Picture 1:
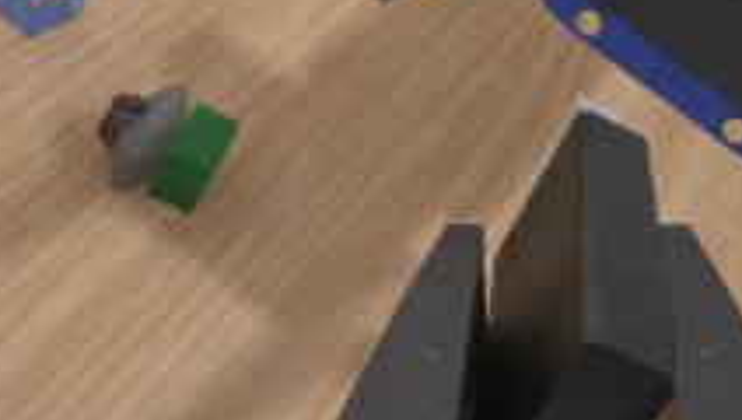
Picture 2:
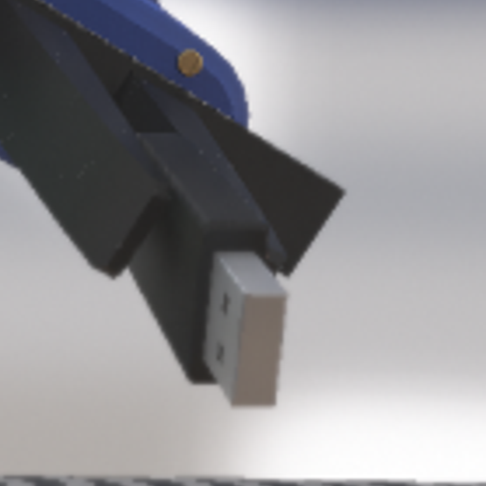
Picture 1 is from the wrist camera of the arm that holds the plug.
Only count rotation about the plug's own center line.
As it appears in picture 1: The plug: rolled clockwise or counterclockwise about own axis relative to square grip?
Clockwise
